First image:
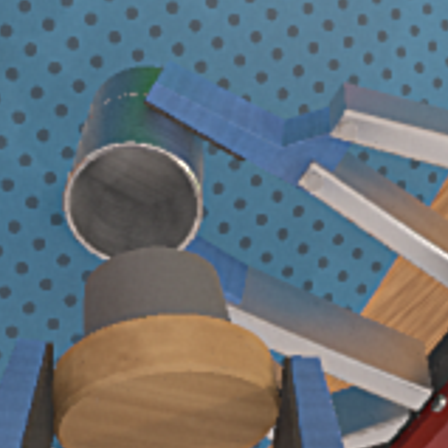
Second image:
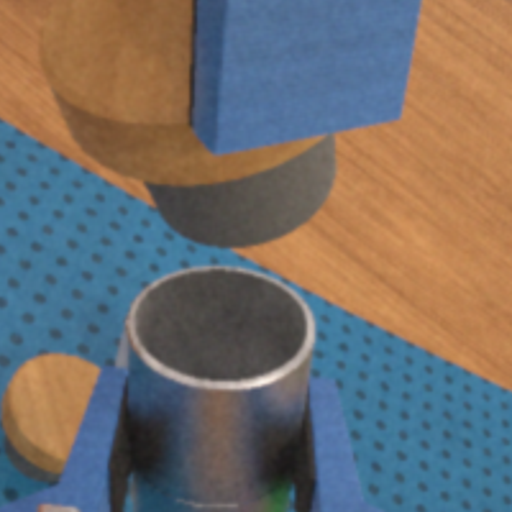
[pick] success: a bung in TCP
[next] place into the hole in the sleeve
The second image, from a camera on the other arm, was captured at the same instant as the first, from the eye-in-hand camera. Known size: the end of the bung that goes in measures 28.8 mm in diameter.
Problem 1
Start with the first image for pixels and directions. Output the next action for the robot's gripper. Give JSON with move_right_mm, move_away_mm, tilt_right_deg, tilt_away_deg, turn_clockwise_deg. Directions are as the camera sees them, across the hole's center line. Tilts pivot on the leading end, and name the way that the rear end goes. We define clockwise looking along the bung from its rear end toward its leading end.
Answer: {"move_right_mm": -6.2, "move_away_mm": -0.3, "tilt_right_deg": -10, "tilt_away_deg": -19, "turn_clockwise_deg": 0}

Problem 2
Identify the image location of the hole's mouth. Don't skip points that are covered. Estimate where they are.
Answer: (132, 207)

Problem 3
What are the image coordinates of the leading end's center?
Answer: (151, 290)

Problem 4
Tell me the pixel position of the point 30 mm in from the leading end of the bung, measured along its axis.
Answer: (168, 420)

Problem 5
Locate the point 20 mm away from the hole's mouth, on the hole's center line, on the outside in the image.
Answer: (126, 251)

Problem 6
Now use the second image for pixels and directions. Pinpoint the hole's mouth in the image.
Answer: (221, 321)

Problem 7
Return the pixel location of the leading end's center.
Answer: (243, 173)

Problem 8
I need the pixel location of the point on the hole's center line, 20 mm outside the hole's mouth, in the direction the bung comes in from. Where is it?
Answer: (226, 225)

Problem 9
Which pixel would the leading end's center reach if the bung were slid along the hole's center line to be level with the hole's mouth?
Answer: (232, 344)

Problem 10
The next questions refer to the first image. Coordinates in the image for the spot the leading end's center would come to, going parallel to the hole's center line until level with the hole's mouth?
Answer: (159, 212)
